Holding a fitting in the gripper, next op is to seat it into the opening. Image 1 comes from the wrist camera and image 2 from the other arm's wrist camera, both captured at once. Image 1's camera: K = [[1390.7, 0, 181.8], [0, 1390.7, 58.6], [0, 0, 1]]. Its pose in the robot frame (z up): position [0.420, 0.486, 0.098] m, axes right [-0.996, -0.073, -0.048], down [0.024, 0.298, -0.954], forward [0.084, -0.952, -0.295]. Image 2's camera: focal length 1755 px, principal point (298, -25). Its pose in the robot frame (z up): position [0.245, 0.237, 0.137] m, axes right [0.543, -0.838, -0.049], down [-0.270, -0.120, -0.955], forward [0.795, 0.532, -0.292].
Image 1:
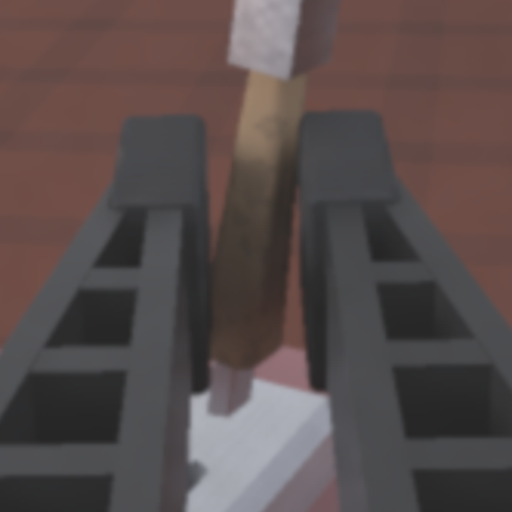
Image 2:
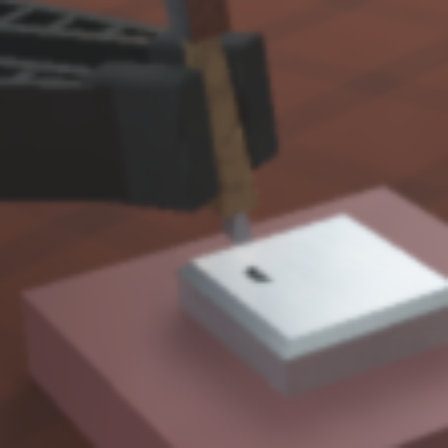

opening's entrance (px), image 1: (187, 479)
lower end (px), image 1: (230, 405)
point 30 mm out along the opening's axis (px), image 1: (171, 184)
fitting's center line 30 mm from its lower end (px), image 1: (274, 100)
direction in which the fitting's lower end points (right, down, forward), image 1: [-0.11, 0.95, 0.30]
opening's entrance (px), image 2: (256, 275)
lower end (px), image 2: (236, 237)
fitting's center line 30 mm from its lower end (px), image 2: (203, 51)
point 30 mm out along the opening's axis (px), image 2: (244, 81)
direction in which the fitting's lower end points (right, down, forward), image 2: [0.13, 0.90, 0.42]
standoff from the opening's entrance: 8 mm
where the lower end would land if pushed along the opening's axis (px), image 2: (239, 288)
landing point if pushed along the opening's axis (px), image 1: (234, 479)
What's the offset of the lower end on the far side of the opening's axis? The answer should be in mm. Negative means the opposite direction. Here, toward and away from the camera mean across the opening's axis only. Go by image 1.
0
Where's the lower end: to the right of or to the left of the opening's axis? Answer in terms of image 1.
right
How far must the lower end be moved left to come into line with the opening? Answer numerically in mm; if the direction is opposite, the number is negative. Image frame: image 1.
4
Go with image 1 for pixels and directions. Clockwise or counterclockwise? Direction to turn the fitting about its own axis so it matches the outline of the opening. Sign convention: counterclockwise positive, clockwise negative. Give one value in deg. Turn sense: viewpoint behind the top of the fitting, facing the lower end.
1.8
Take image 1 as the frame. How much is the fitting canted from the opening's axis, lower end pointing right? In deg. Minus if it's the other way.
-9.4
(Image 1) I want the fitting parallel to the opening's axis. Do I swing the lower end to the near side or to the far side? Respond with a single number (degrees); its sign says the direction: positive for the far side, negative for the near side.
-0.4
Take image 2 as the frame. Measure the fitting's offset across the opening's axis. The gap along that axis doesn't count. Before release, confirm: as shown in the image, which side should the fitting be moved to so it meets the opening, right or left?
Right
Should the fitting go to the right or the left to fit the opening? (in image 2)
It should go to the right.
